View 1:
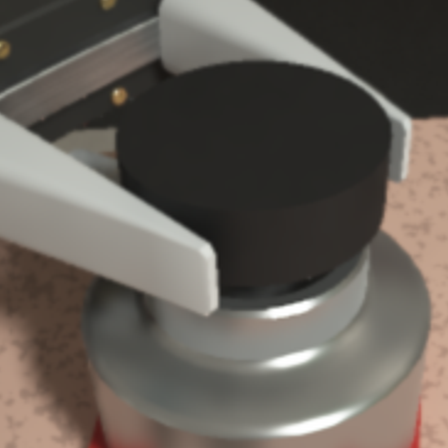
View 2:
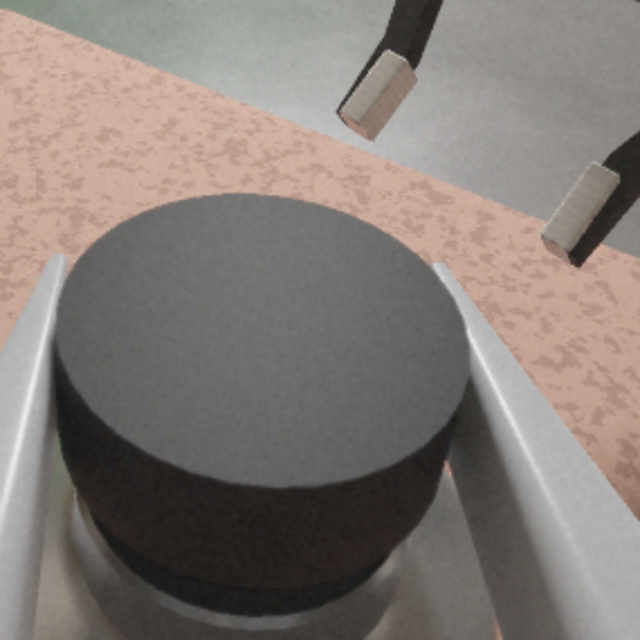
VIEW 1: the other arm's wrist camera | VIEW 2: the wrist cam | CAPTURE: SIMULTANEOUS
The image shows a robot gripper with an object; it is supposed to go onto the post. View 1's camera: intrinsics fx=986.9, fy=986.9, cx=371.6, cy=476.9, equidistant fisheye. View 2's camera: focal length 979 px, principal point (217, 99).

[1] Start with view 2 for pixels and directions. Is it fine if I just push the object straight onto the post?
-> Yes. It's lined up and straight, so slide it straight on.
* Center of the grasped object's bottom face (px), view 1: (254, 200)
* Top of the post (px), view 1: (253, 234)
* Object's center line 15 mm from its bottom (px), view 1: (253, 146)
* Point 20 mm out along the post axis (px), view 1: (252, 165)
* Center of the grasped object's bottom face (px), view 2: (251, 411)
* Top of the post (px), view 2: (246, 460)
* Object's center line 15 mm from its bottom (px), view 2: (259, 339)
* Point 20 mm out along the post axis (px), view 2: (257, 369)
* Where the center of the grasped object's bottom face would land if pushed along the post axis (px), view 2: (245, 457)
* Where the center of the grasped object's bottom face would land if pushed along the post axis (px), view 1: (255, 235)
